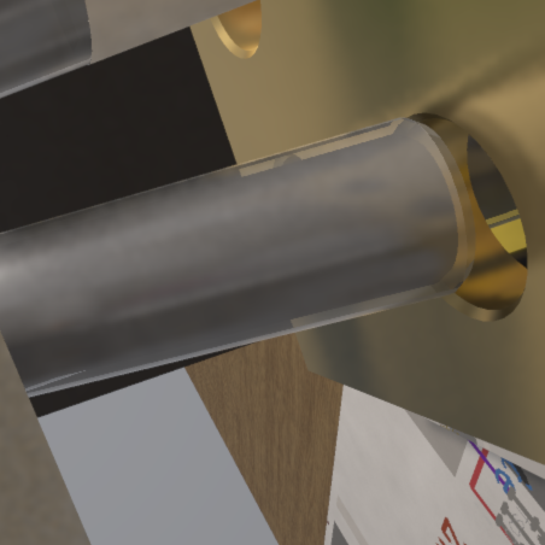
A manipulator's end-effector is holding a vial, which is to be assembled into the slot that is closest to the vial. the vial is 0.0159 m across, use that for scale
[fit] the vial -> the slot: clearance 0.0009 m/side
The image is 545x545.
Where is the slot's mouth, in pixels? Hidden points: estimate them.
x=448, y=218
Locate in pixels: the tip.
x=433, y=203
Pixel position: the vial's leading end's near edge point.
x=466, y=189
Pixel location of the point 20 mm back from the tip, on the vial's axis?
x=199, y=265
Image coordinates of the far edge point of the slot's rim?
x=403, y=233
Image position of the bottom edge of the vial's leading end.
x=457, y=282
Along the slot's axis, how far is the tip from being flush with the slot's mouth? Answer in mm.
1.1 mm
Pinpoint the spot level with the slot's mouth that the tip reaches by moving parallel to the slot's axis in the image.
x=446, y=198
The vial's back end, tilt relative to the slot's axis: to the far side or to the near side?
Far side
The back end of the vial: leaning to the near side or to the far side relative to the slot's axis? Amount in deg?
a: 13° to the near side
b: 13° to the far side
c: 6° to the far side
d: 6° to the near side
c
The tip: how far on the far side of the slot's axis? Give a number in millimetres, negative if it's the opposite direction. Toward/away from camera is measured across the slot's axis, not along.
-0.8
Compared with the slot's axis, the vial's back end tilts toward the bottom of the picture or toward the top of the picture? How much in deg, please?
5° up
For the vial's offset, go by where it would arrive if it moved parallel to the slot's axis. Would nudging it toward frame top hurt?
Yes
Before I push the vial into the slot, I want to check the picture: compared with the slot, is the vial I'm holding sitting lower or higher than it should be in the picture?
higher
